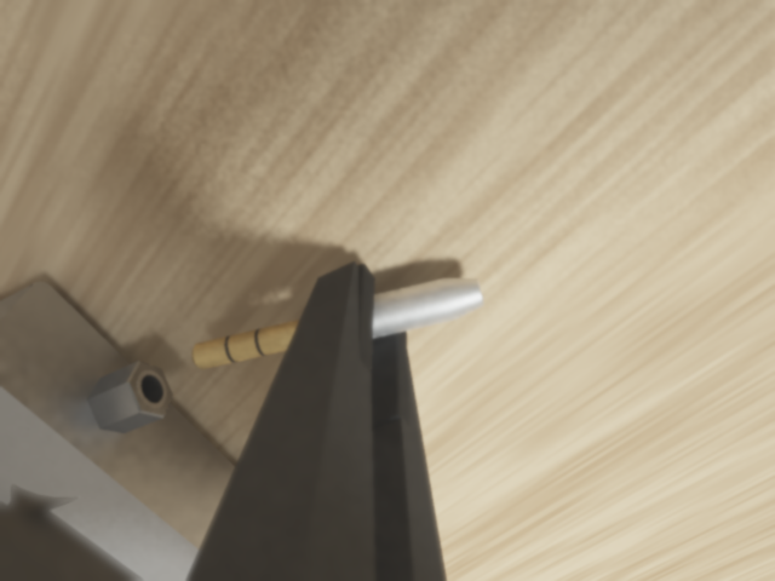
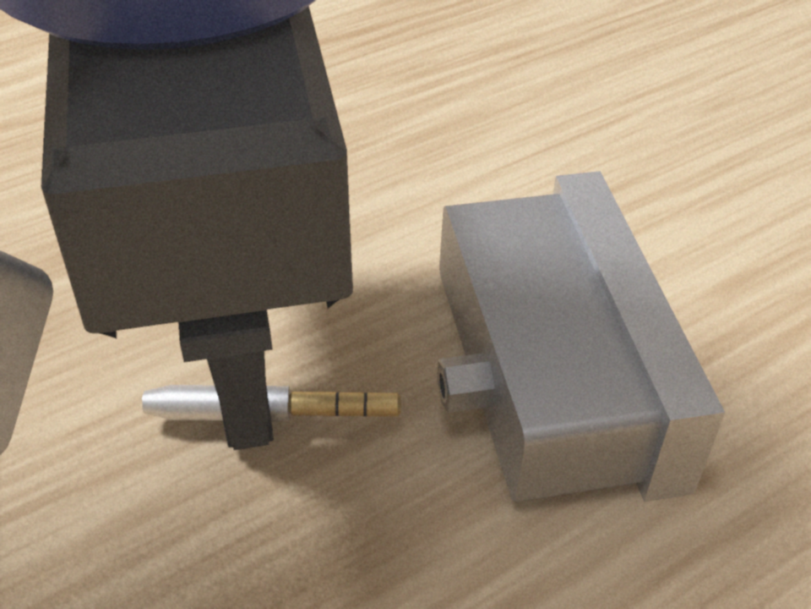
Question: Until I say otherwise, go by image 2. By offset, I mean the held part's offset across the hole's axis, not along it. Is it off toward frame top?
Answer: No
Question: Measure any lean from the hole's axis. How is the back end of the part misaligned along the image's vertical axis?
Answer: Tilted up
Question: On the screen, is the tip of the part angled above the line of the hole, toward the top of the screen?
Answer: No
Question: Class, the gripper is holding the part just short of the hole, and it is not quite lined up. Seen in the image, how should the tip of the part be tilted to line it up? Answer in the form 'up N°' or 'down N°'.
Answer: up 8.4°
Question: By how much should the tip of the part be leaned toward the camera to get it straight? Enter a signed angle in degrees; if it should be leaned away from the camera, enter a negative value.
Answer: -7.0°
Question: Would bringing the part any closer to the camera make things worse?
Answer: No
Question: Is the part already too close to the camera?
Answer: No
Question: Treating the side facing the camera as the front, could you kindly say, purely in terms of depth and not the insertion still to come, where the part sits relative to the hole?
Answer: Behind it
